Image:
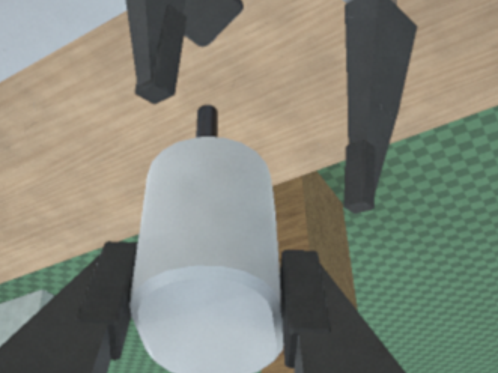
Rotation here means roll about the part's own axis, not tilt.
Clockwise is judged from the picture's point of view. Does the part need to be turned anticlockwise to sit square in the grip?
no

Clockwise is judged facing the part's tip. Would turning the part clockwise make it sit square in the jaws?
no

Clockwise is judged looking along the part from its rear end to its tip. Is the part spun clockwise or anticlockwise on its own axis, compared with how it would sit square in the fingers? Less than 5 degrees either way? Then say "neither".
anticlockwise

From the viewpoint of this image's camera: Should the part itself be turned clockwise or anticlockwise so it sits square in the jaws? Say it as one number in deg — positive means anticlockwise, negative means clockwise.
-9.3

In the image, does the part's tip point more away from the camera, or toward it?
away
